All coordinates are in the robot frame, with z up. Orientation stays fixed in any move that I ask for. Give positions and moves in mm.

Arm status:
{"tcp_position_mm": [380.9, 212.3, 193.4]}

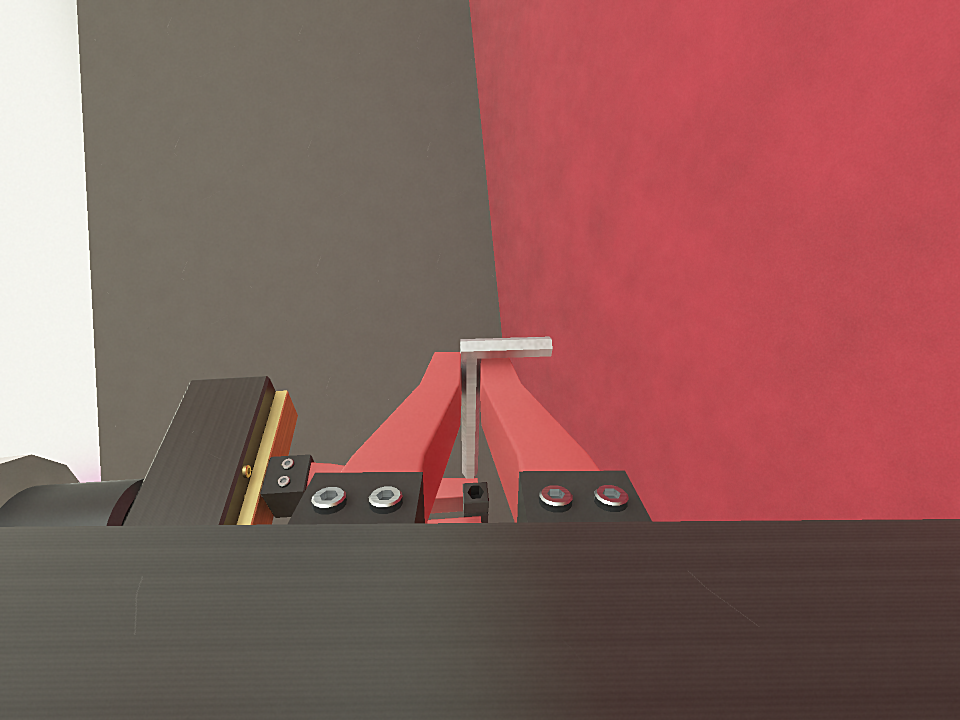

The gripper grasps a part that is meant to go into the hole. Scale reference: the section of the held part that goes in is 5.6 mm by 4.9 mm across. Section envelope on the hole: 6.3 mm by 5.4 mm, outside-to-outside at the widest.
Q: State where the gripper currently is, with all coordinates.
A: [380.9, 212.3, 193.4]
